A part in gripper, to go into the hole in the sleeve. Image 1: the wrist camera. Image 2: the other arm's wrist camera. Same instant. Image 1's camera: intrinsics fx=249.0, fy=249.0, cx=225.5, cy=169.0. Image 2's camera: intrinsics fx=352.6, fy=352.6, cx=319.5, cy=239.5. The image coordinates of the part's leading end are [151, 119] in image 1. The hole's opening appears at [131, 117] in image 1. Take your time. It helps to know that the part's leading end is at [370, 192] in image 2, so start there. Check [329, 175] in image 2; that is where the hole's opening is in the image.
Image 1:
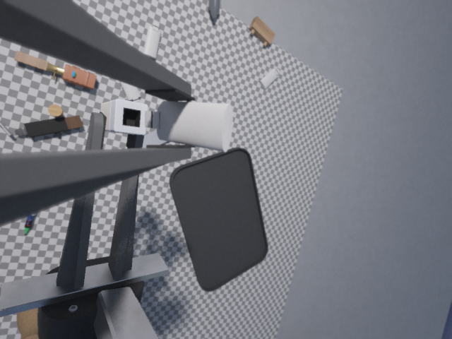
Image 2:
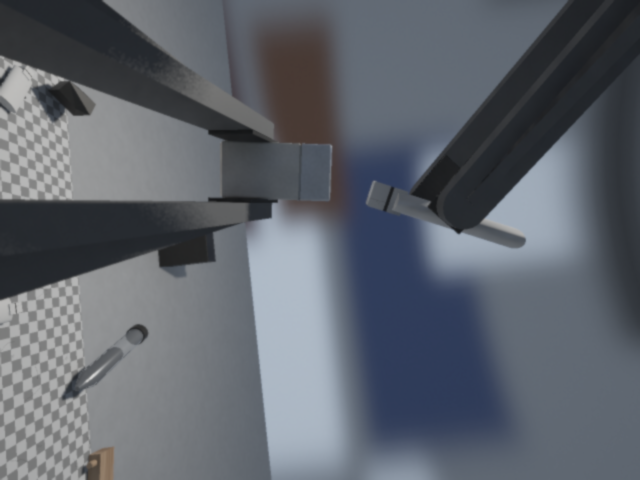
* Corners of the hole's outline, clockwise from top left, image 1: [123, 107], [140, 110], [139, 127], [122, 124]
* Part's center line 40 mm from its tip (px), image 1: [210, 126]
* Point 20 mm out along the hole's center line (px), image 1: [145, 116]
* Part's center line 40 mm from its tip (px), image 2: [484, 229]
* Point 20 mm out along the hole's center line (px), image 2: [389, 177]
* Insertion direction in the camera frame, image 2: [-1.00, -0.03, -0.02]
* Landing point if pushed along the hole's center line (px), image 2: [329, 191]
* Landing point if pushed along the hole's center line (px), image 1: [141, 119]

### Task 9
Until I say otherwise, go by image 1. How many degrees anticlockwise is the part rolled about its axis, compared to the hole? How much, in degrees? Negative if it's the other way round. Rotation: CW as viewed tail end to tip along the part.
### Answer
5.2

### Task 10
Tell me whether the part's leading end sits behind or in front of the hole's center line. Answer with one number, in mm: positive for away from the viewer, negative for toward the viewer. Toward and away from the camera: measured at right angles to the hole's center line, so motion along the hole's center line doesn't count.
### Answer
5

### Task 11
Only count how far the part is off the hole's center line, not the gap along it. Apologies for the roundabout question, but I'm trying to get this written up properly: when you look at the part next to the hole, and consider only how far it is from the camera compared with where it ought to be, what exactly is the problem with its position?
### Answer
It's too far from the camera

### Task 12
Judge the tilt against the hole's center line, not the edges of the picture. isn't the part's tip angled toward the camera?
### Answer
yes

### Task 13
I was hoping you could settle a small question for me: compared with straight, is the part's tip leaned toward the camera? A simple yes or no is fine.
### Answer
Yes

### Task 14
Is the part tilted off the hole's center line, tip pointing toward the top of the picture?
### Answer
Yes

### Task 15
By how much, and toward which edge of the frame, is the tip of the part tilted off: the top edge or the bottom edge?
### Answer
6.4° toward the top edge

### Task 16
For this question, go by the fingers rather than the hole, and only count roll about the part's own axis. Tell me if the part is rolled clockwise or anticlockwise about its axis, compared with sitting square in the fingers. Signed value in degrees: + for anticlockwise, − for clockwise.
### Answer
1.4
